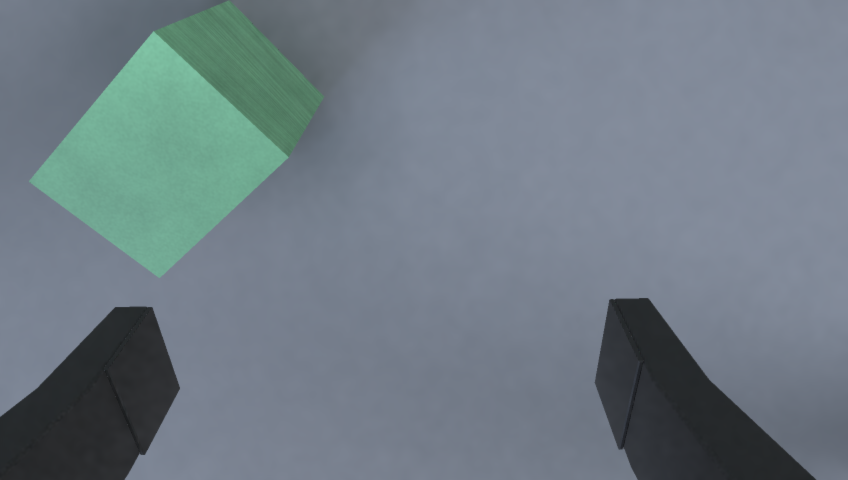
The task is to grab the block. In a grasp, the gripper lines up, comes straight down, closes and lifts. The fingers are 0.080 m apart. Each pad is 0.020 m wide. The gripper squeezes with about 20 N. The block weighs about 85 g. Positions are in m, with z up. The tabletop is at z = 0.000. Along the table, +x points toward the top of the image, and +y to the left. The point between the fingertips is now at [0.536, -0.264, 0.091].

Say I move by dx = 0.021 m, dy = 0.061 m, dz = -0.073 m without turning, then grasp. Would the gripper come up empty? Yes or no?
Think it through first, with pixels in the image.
Open fingertips: [40, 116] and [322, 109]
Their height above the table: 0.018 m
Way in: clear.
The fingers overlap it by 0.032 m from their tips.
Width at the pads: 0.062 m
Once gripped, the pads press on it head-on.
Weight: about 85 g
Center of mass: [195, 133], 0.004 m horizontally from the middle of where it's gripped
The pads can hold that.
Answer: No
